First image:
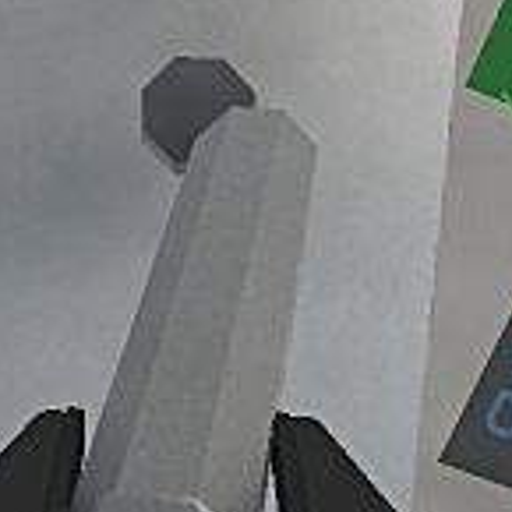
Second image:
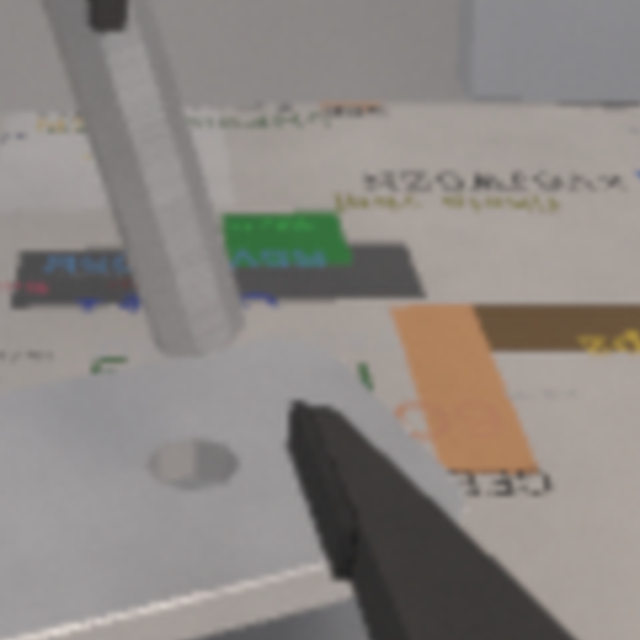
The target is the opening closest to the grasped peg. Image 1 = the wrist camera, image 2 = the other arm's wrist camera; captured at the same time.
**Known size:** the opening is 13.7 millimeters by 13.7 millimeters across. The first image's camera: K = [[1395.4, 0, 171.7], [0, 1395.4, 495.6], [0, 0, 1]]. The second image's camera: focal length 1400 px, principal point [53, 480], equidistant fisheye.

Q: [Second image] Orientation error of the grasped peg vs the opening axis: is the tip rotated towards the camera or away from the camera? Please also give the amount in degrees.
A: Towards, 3°
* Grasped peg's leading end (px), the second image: [201, 336]
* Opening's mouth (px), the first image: [197, 117]
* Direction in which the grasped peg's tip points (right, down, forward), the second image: [0.31, 0.82, 0.48]
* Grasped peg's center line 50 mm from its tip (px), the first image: [189, 431]
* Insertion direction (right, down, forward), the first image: [0.01, -0.41, 0.91]
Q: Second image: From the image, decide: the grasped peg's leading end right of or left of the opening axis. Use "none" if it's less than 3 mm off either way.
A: none
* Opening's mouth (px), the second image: [193, 463]
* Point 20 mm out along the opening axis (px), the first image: [198, 146]
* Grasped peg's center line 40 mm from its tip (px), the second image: [118, 70]
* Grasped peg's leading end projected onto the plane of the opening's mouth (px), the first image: [246, 124]
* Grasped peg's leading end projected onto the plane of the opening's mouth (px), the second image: [202, 485]
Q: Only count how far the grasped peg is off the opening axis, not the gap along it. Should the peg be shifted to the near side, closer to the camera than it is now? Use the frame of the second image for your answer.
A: No
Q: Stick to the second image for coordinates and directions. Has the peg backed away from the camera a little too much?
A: No
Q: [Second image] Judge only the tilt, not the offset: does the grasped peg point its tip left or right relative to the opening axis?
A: Right
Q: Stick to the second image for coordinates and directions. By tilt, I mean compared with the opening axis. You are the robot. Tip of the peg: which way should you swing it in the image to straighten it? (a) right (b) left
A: b
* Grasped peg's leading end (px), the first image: [255, 165]
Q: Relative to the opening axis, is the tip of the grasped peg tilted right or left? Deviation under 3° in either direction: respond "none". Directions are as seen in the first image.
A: Right
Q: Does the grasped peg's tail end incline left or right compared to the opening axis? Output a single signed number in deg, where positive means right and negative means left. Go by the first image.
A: -8
